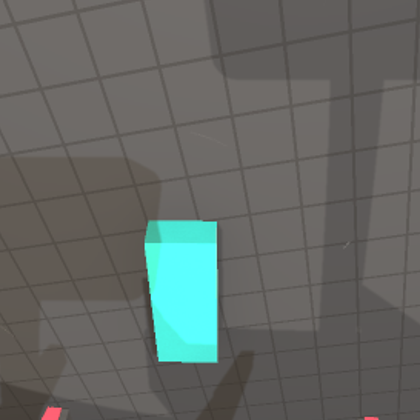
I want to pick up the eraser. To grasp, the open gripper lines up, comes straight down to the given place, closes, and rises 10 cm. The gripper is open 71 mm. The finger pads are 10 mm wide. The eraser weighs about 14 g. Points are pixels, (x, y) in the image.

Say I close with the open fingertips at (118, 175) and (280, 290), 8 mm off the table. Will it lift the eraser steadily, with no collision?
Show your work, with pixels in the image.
Way in: clear.
The fingers overlap it by 5 mm from their tips.
They meet a corner or a slope.
That's too steep for friction to hold.
Answer: No.
